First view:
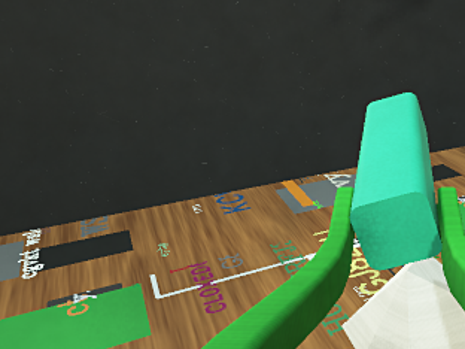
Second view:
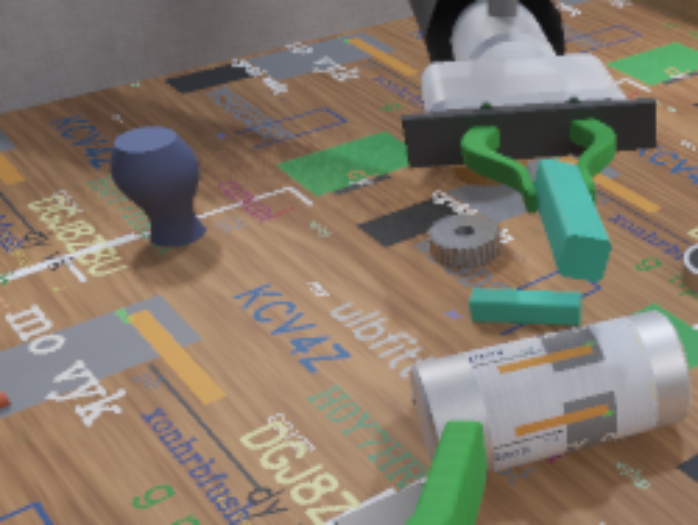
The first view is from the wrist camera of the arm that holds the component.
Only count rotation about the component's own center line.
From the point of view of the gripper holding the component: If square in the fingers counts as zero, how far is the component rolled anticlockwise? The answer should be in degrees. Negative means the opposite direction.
+17
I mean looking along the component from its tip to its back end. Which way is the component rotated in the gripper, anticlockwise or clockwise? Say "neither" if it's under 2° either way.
Clockwise
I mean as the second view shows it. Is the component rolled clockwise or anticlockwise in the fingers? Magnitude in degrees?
Clockwise, 17°
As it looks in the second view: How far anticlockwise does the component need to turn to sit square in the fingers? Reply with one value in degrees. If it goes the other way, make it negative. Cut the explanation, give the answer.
+17
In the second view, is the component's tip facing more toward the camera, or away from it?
Toward
